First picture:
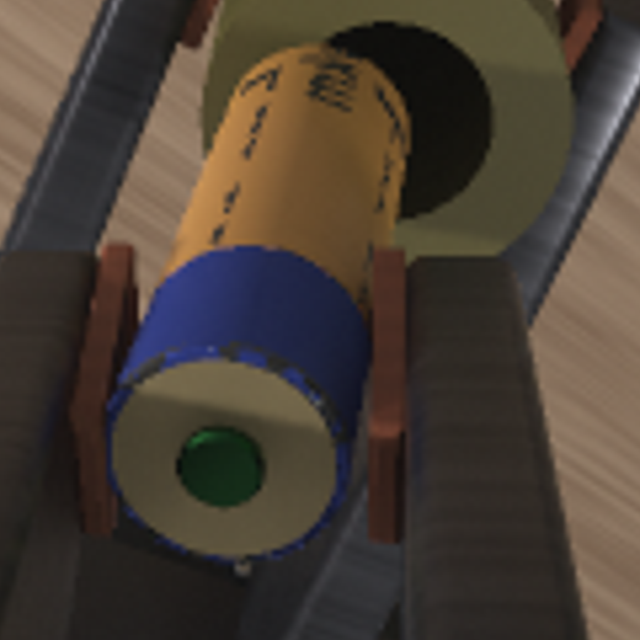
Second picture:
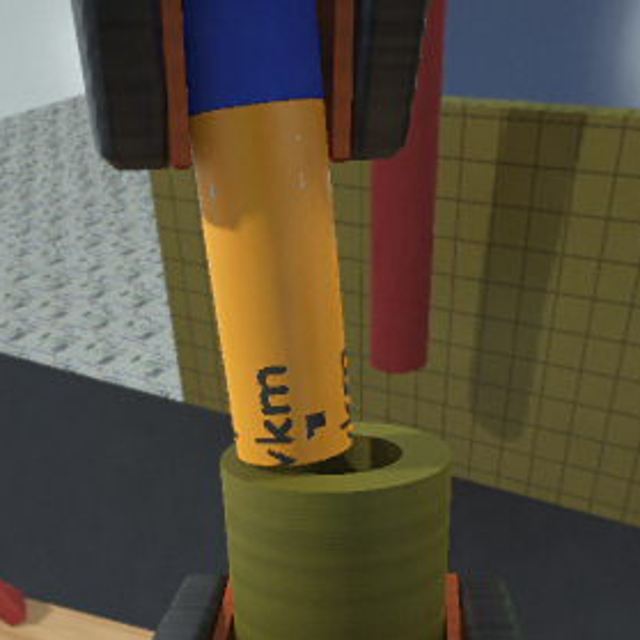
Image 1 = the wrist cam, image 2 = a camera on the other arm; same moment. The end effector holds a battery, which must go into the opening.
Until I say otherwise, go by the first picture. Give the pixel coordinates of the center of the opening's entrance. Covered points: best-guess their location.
(385, 124)
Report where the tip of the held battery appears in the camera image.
(317, 131)
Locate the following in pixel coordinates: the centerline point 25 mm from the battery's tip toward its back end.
(277, 269)
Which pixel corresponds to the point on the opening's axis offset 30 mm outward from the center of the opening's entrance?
(382, 303)
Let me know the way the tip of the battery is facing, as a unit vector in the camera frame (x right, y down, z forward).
[0.17, -0.48, 0.86]
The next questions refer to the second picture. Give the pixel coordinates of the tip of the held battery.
(295, 449)
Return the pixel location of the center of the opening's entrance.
(335, 453)
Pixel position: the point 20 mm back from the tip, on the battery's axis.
(275, 277)
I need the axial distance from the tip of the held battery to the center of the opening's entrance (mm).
1.1
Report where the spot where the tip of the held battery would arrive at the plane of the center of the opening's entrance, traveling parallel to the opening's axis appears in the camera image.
(295, 458)
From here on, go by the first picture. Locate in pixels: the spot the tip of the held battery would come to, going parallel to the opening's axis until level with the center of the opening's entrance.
(317, 125)
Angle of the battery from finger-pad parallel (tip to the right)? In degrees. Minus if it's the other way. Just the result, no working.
+4
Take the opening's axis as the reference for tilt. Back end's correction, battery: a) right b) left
a
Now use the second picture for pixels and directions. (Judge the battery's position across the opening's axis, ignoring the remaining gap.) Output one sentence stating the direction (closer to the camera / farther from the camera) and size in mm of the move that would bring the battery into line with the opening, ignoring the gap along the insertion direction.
Move it 1.6 mm farther from the camera.
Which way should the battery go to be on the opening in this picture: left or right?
right
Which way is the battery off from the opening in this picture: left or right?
left
